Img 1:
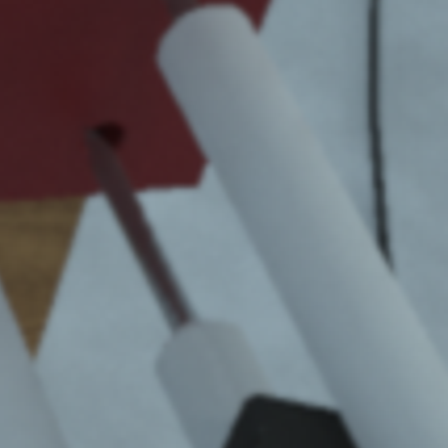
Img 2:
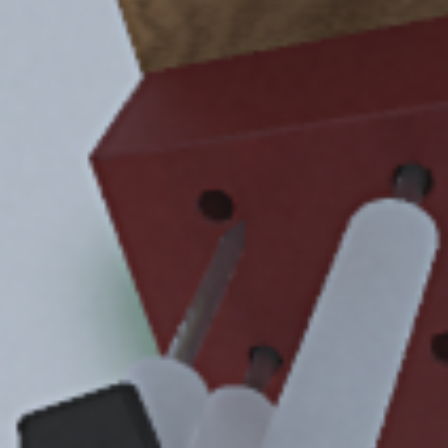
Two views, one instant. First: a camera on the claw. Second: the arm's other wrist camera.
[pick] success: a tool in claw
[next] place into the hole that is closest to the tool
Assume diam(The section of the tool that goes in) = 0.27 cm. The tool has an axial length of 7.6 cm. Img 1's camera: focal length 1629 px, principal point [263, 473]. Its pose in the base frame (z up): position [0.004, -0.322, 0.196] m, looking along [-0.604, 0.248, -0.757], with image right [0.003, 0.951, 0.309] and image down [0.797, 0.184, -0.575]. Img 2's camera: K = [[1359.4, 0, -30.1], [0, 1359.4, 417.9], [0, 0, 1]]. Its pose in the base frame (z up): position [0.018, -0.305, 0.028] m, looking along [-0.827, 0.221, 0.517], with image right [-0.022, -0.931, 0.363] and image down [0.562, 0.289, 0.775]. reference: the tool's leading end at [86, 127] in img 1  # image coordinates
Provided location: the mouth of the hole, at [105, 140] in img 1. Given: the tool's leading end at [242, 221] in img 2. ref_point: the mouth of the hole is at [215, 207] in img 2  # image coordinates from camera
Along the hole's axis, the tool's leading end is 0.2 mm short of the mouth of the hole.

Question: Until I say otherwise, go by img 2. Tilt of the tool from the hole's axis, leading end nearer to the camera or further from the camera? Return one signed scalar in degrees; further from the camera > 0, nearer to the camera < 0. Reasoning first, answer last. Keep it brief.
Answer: If it were straight, the tool would be seen about 36° from end-on
It's seen about 37° from end-on
Its tail end leans 37 - 36 = 1° further from the camera, so its leading end points nearer to the camera
So: -1

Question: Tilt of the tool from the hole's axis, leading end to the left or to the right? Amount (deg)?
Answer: 1 deg left

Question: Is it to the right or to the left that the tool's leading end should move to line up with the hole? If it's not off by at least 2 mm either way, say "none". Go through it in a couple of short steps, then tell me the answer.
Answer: Leading end at [242, 221], hole at [215, 207]
Gap along the axis ≈ 0.2 mm
Pushed straight in, it lands at [242, 221]
Its miss has a component of 30.1 px to the right
Scale that way ≈ 9.56 px/mm
Offset = 30.1 / 9.56 = 3.1 mm
So: Left
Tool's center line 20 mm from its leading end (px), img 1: [166, 286]
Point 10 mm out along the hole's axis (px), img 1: [143, 218]
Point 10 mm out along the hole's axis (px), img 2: [188, 260]
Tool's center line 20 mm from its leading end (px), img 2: [189, 339]
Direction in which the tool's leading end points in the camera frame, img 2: [0.38, -0.65, 0.65]
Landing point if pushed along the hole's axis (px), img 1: [85, 126]
